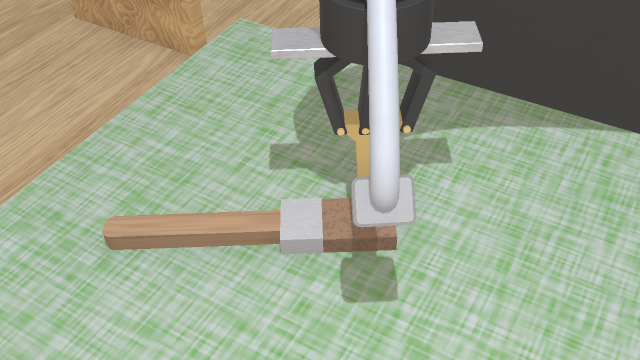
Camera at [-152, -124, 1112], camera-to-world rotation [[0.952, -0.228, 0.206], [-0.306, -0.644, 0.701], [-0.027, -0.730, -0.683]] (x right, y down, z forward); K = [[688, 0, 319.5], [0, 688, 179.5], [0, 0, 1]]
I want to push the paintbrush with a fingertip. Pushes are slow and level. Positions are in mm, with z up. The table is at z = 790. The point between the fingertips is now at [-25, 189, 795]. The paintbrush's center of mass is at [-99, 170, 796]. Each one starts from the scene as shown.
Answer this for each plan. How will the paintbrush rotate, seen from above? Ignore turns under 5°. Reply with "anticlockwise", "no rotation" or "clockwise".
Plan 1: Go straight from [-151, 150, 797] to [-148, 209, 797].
clockwise
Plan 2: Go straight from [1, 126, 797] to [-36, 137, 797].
no rotation
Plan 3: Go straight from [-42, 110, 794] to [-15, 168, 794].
anticlockwise
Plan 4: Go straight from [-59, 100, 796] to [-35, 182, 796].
anticlockwise
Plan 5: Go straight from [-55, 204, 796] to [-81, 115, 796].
clockwise
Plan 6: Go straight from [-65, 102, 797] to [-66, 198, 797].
anticlockwise
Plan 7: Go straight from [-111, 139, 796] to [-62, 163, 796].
anticlockwise
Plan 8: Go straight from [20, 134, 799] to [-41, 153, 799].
no rotation
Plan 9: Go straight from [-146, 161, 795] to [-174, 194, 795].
clockwise
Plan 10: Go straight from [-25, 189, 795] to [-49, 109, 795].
clockwise
